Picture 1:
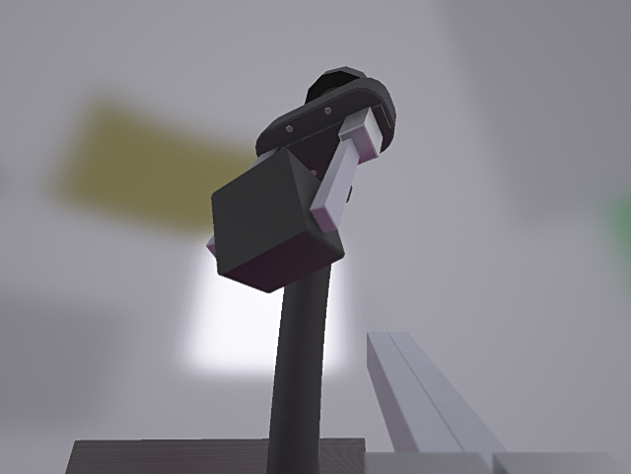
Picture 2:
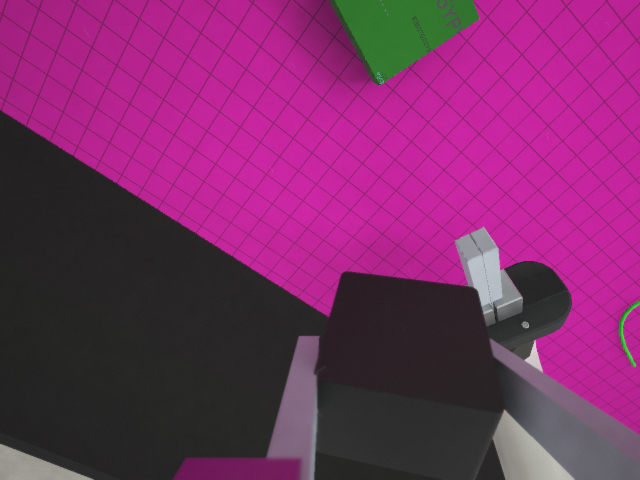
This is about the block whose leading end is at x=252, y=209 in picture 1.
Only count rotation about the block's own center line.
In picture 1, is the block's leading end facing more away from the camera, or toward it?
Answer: Toward
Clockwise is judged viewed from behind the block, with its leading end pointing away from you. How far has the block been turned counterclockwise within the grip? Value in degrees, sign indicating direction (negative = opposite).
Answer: -12
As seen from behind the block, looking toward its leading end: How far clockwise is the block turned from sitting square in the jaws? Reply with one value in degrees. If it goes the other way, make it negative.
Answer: 12
